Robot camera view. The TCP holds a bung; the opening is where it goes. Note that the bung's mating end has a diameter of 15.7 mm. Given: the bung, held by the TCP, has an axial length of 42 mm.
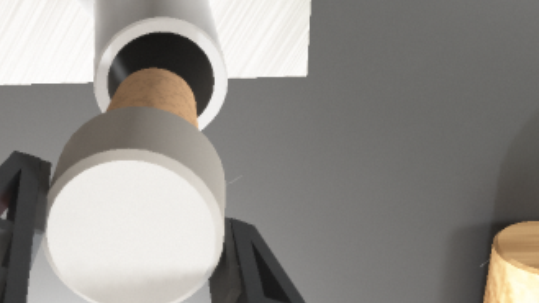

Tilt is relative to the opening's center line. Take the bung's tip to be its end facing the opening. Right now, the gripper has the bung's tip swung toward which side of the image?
Right

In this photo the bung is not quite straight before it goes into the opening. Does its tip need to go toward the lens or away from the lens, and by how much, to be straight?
Toward the lens, 2°

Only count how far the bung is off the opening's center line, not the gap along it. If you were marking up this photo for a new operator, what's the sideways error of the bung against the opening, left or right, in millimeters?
Left, 1.4 mm

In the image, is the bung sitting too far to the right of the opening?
No

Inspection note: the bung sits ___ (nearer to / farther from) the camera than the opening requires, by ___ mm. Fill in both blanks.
Farther from, 2.8 mm

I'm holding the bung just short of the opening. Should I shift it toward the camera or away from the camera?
I should shift it toward the camera.

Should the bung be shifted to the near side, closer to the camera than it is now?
Yes
